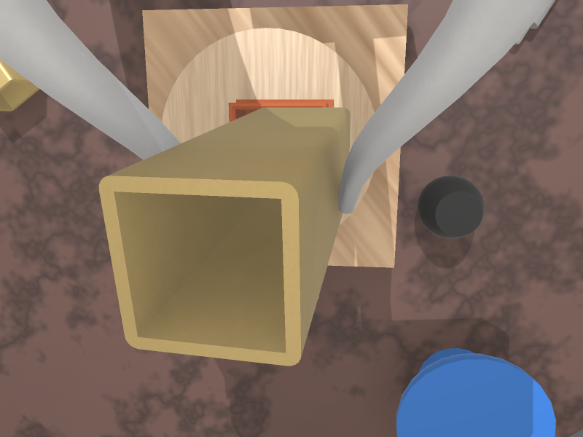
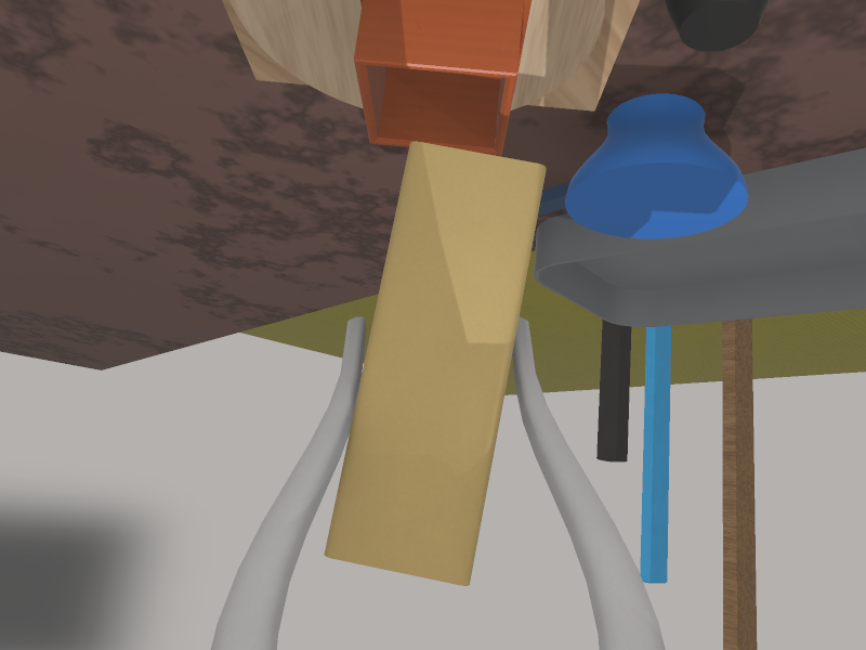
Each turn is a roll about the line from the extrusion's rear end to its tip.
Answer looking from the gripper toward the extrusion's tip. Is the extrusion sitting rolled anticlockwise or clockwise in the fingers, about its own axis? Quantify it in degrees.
anticlockwise, 1°
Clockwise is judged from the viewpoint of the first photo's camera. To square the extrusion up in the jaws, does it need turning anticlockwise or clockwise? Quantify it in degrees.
clockwise, 1°
